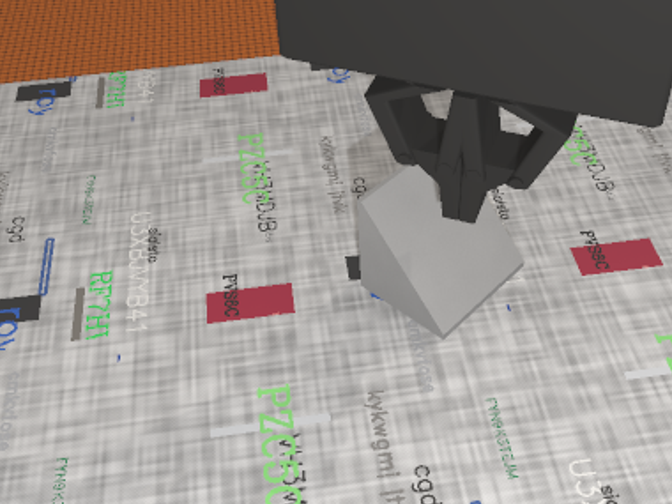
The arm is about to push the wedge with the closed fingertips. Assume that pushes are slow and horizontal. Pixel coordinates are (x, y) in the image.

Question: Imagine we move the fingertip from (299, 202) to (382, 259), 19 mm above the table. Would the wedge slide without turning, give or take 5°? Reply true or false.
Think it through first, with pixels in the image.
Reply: In the image, it goes mostly right.
The center of mass is at (431, 240). Projected to the push's height, it's at (432, 235).
The push's line passes below the center of mass.
Pushing right, below the center of mass, turns it counterclockwise.
Answer: false
